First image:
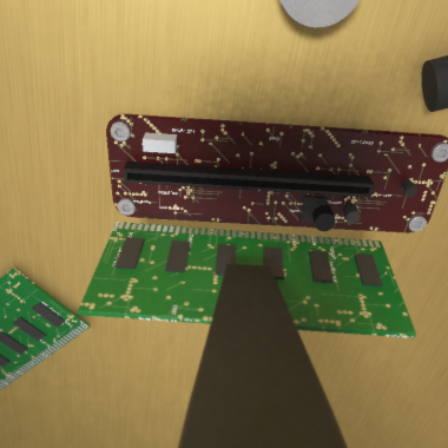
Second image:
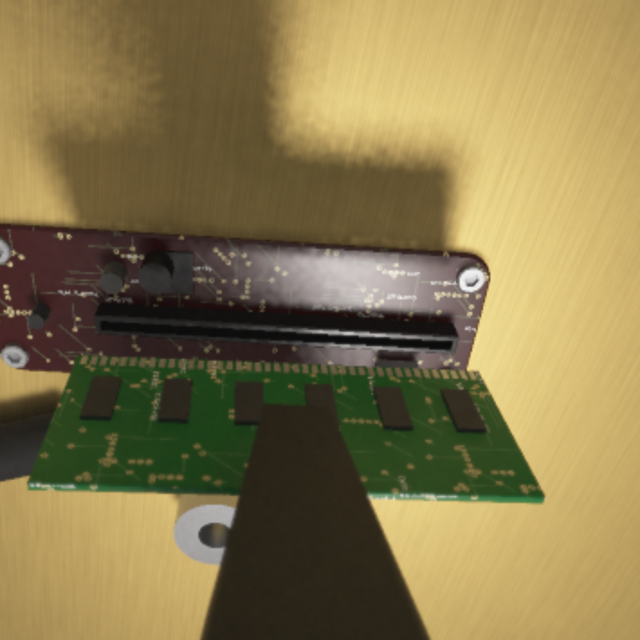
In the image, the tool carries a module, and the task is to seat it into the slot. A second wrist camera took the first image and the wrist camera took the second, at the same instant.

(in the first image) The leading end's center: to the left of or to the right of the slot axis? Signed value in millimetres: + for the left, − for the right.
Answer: 1.1
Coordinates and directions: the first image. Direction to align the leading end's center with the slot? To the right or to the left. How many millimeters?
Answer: 1.1 mm right
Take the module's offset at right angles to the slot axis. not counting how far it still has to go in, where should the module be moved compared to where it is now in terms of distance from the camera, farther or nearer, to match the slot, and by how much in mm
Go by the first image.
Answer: nearer, 6.1 mm
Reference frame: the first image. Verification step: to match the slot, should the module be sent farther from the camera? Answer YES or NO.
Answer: NO
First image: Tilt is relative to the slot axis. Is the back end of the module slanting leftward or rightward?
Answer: It slants leftward.
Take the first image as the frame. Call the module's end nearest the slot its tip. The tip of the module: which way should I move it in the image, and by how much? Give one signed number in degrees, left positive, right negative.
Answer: 2°
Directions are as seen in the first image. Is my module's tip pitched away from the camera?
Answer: No.
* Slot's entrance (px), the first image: (249, 183)
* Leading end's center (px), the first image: (249, 233)
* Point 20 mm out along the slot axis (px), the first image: (251, 210)
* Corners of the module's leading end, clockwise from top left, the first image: (122, 221), (374, 240), (373, 244), (123, 226)
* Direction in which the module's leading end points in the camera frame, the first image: [0.03, -0.63, 0.78]
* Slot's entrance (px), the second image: (278, 335)
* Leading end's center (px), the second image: (281, 365)
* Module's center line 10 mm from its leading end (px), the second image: (283, 390)
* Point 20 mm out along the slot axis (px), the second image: (278, 379)
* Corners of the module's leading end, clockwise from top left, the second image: (87, 354), (469, 370), (467, 376), (88, 361)
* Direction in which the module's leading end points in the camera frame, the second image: [-0.04, -0.57, 0.82]
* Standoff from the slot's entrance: 24.1 mm
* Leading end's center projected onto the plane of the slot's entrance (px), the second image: (280, 313)
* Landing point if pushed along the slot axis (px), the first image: (247, 199)
